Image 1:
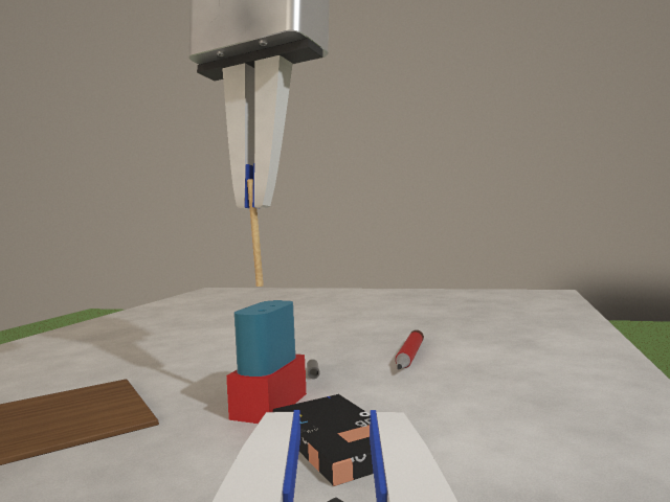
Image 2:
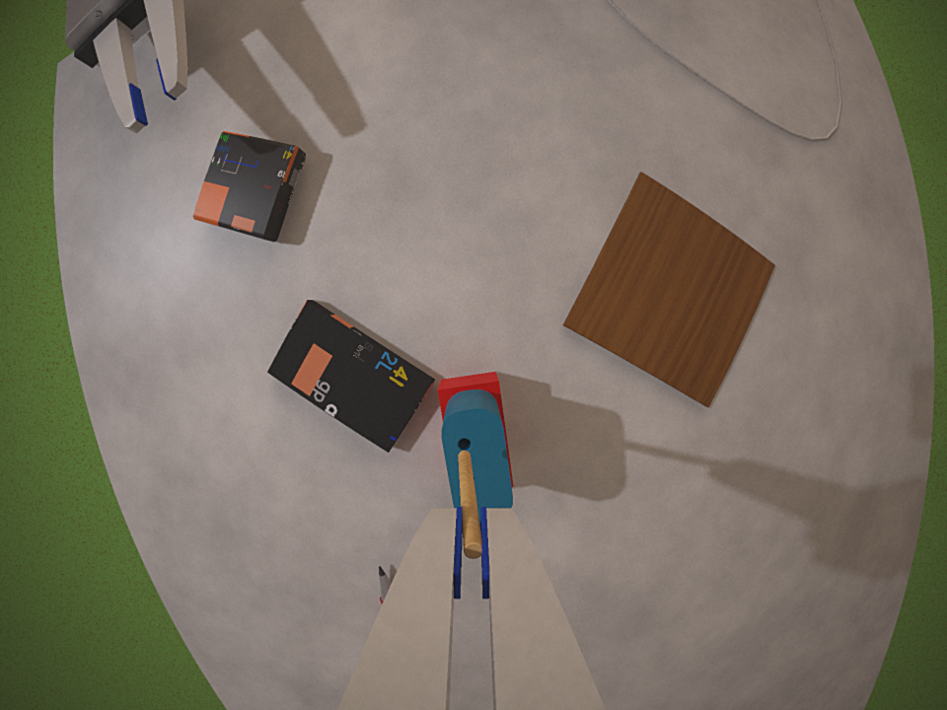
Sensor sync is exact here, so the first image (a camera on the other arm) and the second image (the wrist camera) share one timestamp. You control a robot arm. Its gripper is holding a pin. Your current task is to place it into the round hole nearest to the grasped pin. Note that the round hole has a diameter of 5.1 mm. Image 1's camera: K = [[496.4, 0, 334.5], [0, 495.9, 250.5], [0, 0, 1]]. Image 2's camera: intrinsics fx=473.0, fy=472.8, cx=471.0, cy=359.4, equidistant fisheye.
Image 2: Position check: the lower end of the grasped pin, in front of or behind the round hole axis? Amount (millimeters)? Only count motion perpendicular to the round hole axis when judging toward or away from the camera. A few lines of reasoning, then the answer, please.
Image 2: leading end at (464, 456), round hole at (464, 444)
Image 1: leading end at (259, 286), round hole at (261, 310)
Let g be the gap along the axis, d the offset away from image 2's camera, and s the offset to the right in image 2
s ≈ 0.0 mm
In image 2 it looks 4.3 mm out along the axis: 0.31 g + 0.95 d = 4.3
In image 1 it looks 15.6 mm out along the axis: 0.98 g + 0.14 d + 0.12 s = 15.6
Solving: g = 16.0 mm, d = -0.7 mm
Answer: In front, 0.7 mm
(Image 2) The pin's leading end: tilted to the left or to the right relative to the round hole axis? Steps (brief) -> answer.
Leading end at (464, 456)
50 mm back along its center line: (470, 516)
If it were straight, that would be at (462, 516)
The difference has a component of 7.6 px to the right
At about 3.67 px/mm, that's 7.6 / 3.67 = 2.1 mm
Its rear end leans asin(2.1 / 50) = 2° that way, so its leading end points to the left
Answer: Left
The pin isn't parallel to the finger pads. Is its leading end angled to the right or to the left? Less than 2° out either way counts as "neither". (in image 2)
Left
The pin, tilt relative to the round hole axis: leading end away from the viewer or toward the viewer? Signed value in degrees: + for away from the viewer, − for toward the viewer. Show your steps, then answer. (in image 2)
Leading end at (464, 456)
50 mm back along its center line: (470, 516)
If it were straight, that would be at (462, 516)
The difference has a component of 0.2 px toward the viewer
At about 3.23 px/mm, that's 0.2 / 3.23 = 0.1 mm
Its rear end leans asin(0.1 / 50) = 0° that way
Answer: 0
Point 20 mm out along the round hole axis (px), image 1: (260, 280)
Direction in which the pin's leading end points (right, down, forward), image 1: [0.08, 1.00, 0.05]
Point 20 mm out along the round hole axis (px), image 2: (464, 461)
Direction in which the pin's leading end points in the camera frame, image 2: [-0.05, -0.13, 0.99]
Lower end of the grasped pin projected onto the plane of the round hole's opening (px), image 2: (464, 443)
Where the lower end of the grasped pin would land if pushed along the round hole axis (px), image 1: (261, 310)
